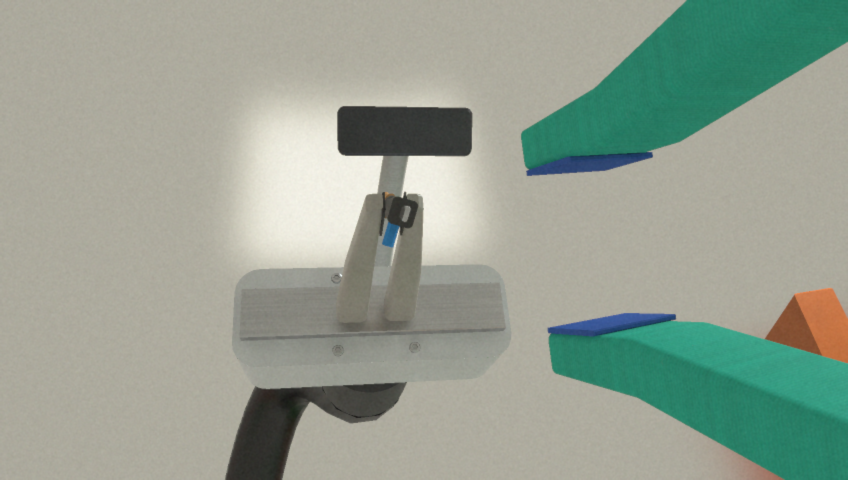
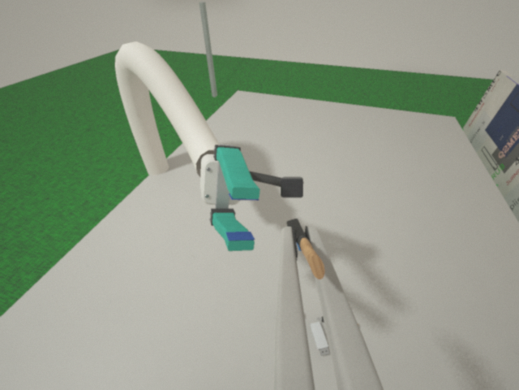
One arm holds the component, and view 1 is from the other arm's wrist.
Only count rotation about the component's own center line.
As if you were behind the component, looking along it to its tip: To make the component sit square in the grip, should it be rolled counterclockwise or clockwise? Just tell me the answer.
Clockwise
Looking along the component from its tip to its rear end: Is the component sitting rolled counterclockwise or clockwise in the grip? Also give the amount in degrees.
17 degrees clockwise
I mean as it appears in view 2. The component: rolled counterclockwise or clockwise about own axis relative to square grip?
Counterclockwise
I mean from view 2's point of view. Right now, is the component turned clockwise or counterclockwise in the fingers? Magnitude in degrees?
17 degrees counterclockwise
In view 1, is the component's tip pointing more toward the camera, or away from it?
Toward
